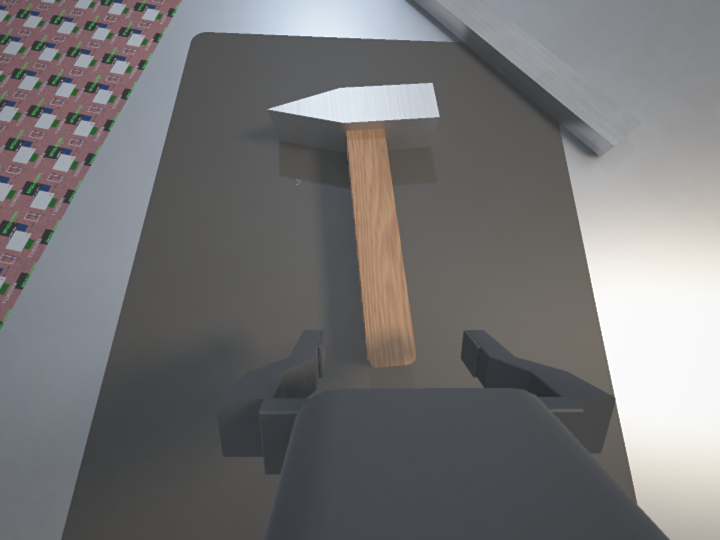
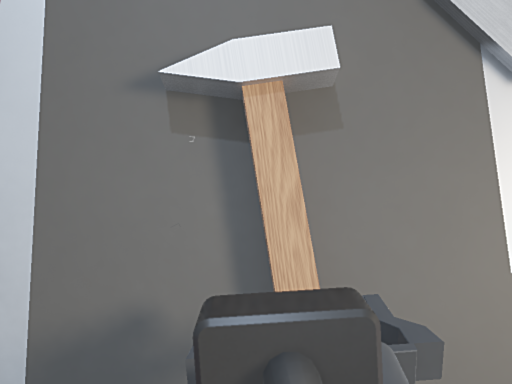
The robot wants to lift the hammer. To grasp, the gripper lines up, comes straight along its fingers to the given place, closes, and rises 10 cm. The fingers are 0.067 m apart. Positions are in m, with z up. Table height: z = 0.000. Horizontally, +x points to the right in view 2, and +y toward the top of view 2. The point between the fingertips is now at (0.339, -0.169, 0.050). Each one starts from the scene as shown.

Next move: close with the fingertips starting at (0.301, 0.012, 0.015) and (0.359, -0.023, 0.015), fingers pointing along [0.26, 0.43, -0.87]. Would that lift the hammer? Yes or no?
No

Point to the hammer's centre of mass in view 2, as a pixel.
(265, 77)

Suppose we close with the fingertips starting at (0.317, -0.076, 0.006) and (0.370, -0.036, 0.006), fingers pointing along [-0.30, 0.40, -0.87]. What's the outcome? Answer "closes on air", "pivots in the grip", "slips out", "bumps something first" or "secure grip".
bumps something first

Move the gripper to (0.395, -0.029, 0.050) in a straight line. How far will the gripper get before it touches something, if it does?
All the way

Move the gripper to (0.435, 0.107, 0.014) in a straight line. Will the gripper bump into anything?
Yes.

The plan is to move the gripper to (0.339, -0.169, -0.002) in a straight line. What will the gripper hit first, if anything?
The table
